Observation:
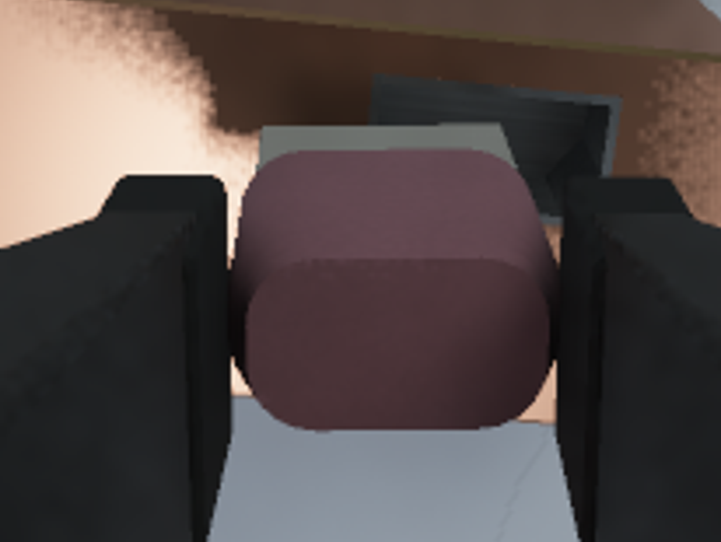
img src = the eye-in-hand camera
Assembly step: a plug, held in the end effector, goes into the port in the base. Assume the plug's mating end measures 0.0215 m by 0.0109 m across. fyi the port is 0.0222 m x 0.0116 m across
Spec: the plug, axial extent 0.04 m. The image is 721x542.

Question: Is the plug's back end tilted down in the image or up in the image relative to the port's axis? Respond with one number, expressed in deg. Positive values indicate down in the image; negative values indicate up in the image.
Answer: +0.7
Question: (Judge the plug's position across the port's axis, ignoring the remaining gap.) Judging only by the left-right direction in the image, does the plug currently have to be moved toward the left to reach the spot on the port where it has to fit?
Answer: No
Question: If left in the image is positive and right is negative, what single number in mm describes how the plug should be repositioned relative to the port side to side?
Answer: -11 mm
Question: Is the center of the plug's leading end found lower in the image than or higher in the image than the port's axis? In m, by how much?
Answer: 0.000 m
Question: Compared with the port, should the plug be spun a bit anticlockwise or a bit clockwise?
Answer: clockwise
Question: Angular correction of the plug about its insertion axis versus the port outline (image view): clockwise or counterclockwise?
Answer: clockwise
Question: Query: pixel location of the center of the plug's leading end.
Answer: [381, 182]
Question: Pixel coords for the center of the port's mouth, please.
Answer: [489, 152]
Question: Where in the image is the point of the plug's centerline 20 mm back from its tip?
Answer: [388, 252]
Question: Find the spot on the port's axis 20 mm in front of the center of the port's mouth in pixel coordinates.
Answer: [506, 211]
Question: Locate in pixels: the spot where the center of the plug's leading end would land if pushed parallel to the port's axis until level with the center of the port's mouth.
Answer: [380, 154]
